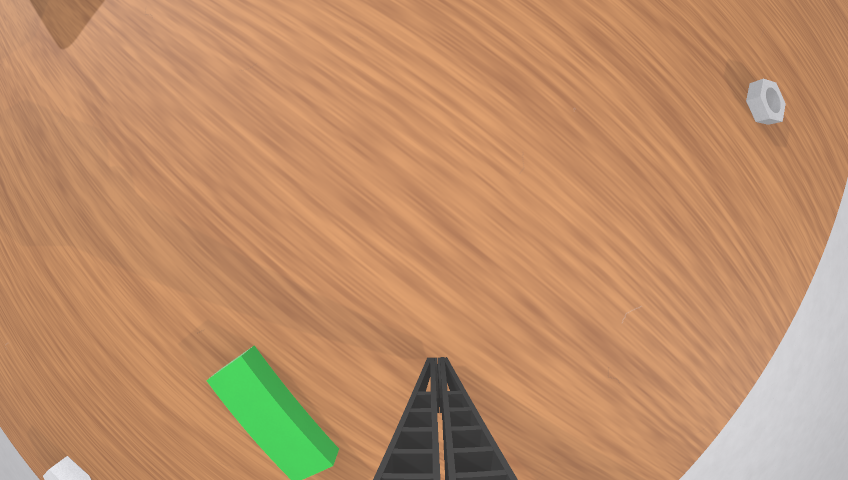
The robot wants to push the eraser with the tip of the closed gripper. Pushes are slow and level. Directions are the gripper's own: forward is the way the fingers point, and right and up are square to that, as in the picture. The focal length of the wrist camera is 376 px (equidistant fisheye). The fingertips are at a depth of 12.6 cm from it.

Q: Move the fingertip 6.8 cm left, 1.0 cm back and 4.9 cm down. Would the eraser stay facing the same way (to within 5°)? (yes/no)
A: no
